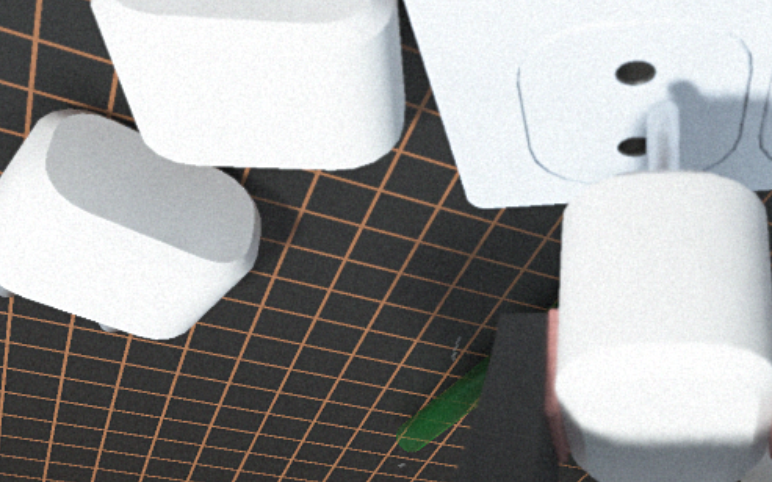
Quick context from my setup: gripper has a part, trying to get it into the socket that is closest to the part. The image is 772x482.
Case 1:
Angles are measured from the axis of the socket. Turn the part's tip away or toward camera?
toward
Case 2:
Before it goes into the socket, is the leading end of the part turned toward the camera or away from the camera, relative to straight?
away
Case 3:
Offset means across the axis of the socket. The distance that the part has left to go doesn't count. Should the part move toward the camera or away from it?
away
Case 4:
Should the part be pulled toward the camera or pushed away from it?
pushed
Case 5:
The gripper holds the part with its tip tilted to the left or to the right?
The tip is tilted to the right.
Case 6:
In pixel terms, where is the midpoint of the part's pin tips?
[663, 155]
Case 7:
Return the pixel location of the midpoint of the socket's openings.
[635, 112]
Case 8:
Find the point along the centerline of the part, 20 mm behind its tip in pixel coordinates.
[665, 273]
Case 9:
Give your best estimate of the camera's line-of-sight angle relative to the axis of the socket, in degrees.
56.3
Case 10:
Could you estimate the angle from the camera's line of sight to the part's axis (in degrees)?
50.4
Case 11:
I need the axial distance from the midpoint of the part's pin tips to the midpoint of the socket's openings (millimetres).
9.3
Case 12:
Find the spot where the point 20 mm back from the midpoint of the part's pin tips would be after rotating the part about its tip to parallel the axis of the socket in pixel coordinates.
[676, 283]
